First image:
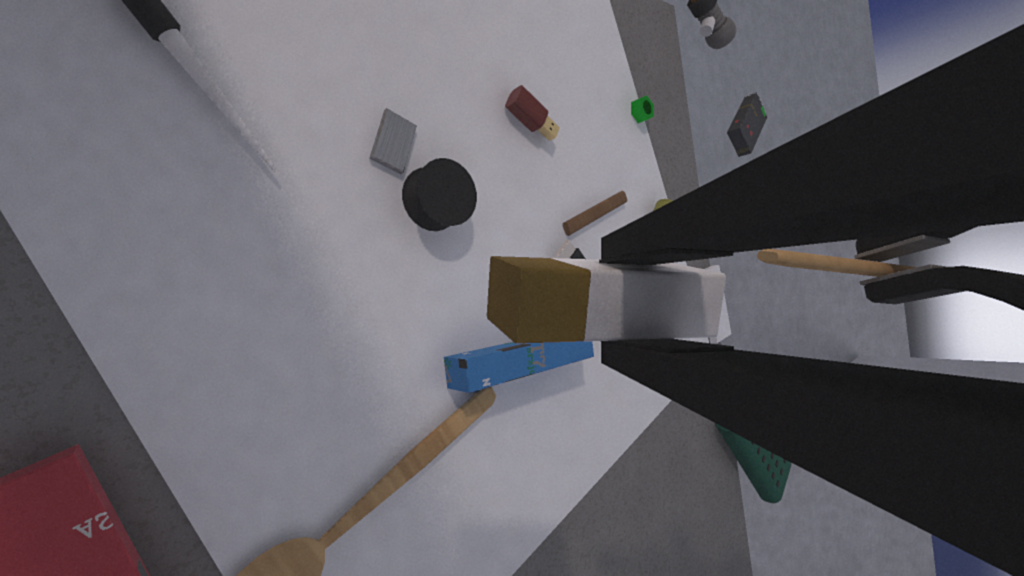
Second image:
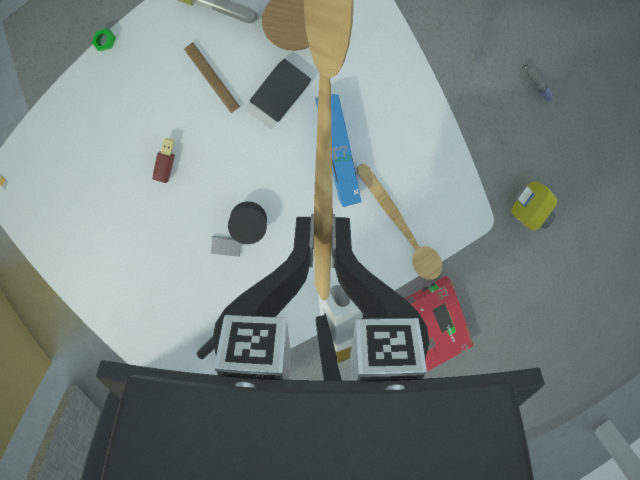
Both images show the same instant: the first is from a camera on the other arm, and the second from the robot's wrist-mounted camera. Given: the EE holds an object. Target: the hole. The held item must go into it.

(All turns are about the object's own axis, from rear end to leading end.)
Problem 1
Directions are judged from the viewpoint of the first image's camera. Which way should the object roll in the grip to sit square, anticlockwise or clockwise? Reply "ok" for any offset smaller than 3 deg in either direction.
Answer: Anticlockwise
